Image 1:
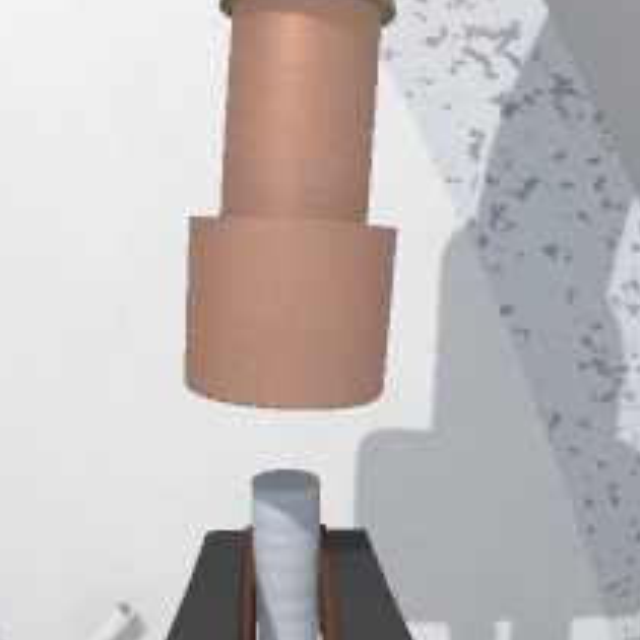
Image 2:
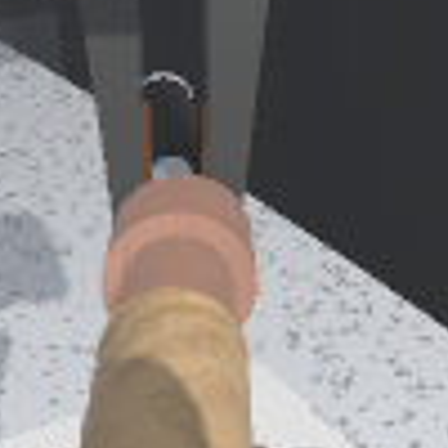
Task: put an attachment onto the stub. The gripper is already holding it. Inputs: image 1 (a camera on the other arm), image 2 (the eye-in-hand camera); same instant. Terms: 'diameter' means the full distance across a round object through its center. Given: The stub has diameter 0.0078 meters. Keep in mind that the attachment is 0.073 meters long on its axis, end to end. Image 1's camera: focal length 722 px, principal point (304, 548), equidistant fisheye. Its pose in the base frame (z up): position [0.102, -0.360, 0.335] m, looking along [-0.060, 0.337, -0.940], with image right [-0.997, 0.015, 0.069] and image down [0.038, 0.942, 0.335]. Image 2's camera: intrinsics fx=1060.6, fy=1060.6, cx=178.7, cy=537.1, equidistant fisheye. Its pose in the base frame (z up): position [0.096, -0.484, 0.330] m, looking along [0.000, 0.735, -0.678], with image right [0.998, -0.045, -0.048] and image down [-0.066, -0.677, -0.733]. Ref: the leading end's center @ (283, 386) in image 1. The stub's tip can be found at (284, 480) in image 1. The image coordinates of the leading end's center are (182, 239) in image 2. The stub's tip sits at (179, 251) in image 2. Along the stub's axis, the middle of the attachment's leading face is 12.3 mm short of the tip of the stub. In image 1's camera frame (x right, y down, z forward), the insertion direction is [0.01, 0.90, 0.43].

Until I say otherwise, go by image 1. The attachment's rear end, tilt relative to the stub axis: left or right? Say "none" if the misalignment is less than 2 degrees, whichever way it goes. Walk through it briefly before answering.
Leading end at (283, 386)
30 mm back along its center line: (302, 82)
If it were straight, that would be at (279, 82)
The difference has a component of 22.7 px right
At about 10.8 px/mm, that's 22.7 / 10.8 = 2.1 mm
Its rear end leans asin(2.1 / 30) = 4° that way, so its leading end points left
Answer: Right

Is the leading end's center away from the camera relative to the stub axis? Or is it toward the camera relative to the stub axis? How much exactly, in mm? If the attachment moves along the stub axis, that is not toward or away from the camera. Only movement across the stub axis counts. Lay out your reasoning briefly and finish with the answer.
Image 1: leading end at (283, 386), stub at (284, 480)
Image 2: leading end at (182, 239), stub at (179, 251)
Let g be the gap along the axis, d the offset away from image 1's camera, and s the offset to the right in image 1
s ≈ 0.1 mm
In image 1 it looks 9.3 mm out along the axis: 0.94 g + 0.34 d = 9.3
In image 2 it looks -1.6 mm out along the axis: 0.37 g + 0.92 d - 0.08 s = -1.6
Solving: g = 12.3 mm, d = -6.7 mm
Answer: Toward, 6.7 mm
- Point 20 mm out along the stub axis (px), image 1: (281, 302)
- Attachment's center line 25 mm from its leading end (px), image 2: (176, 315)
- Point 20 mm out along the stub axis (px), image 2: (186, 306)
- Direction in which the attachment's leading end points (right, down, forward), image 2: [0.03, -0.60, 0.80]
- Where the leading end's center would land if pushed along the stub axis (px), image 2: (178, 210)
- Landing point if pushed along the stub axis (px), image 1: (285, 501)
